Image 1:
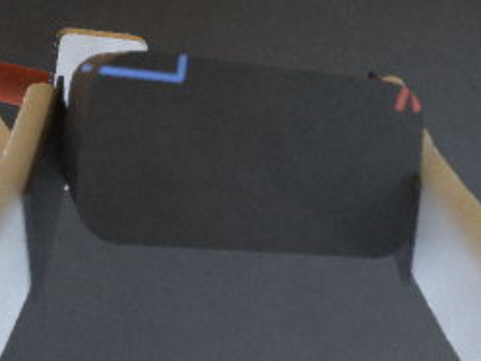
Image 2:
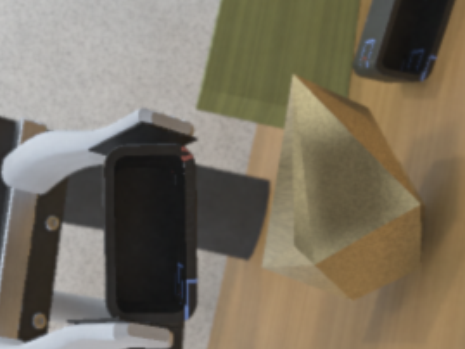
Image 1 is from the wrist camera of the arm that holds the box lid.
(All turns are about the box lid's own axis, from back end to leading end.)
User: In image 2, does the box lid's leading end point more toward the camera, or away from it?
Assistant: toward
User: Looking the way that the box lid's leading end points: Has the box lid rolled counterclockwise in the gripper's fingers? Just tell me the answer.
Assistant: no
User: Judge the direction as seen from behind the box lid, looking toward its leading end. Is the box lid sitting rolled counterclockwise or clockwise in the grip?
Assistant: clockwise
